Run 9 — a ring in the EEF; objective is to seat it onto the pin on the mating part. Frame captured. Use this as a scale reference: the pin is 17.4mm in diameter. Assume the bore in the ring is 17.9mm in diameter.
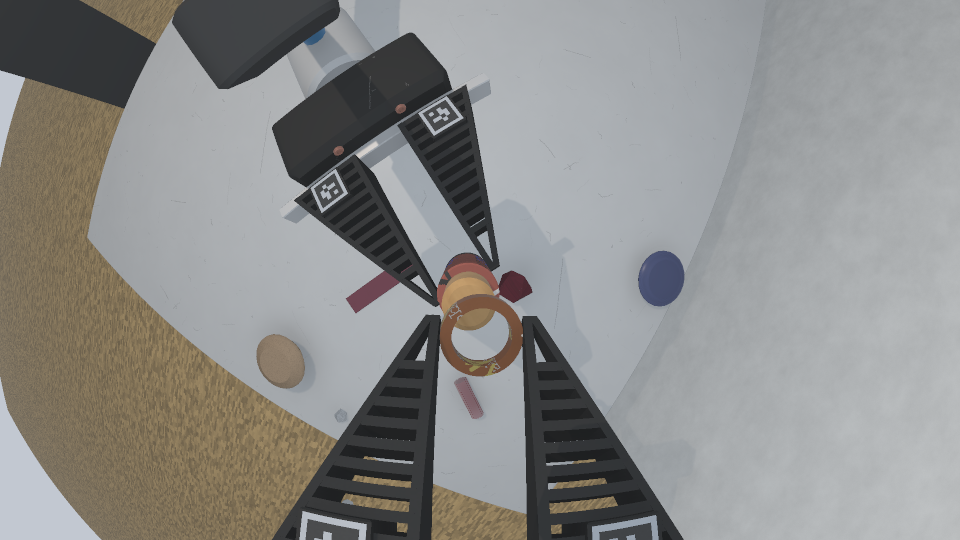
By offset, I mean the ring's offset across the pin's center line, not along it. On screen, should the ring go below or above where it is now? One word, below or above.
above
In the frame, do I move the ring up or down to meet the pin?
up
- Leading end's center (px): (480, 333)
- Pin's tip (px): (468, 305)
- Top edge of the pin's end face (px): (468, 284)
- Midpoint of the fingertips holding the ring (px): (481, 319)
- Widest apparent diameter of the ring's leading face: 80 px
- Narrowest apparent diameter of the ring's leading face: 75 px
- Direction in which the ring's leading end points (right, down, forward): [-0.14, -0.12, 0.98]
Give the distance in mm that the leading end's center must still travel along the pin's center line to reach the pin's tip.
Unclear from nearly end-on: roughly 3 to 15 mm. A side view would help.
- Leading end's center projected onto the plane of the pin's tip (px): (479, 328)
